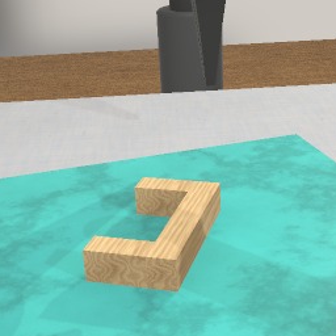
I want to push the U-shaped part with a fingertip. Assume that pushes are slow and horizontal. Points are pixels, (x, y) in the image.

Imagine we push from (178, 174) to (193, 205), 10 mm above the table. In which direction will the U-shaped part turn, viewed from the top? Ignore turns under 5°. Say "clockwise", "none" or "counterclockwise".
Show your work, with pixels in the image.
In the image, it goes mostly down.
The center of mass is at (169, 229).
The push's line passes right of the center of mass.
Pushing down, right of the center of mass, turns it clockwise.
Answer: clockwise
